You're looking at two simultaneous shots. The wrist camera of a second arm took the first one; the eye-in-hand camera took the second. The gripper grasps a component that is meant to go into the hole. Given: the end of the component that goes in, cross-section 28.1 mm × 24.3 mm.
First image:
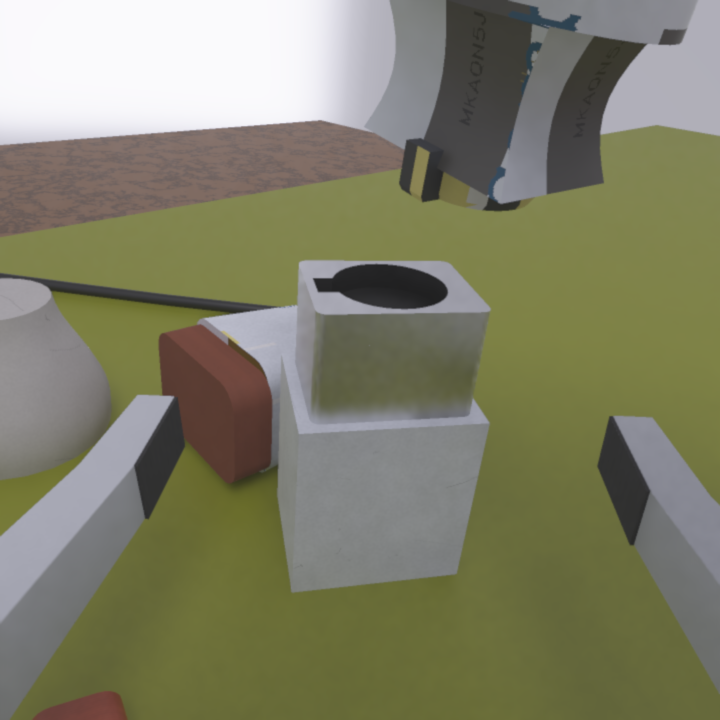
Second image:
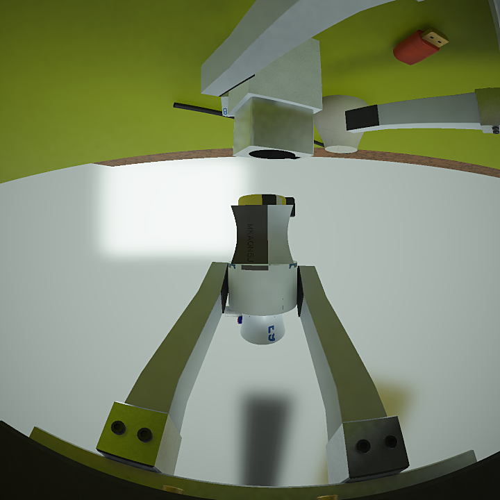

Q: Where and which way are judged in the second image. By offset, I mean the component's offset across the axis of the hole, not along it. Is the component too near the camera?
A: Yes
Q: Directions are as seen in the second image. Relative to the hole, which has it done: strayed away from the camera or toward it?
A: toward
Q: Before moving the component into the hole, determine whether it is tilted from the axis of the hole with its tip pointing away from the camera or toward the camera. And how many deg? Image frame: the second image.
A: away, 8 deg
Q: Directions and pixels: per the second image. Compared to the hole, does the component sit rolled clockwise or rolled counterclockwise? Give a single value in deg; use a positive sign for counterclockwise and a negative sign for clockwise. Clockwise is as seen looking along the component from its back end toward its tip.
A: +24
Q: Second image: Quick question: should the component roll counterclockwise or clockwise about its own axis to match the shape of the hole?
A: clockwise
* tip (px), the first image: (472, 185)
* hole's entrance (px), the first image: (390, 284)
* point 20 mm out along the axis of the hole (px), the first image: (400, 196)
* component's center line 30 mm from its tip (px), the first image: (514, 11)
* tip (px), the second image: (262, 198)
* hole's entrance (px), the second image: (272, 154)
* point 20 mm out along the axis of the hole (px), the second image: (271, 189)
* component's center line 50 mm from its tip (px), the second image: (262, 298)
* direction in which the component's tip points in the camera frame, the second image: [-0.01, -1.00, 0.01]
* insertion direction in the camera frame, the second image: [0.03, -0.99, -0.13]
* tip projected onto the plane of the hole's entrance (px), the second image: (263, 148)
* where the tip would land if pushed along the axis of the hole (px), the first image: (451, 306)
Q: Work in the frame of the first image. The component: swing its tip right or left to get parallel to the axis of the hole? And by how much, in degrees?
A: right, 4 deg
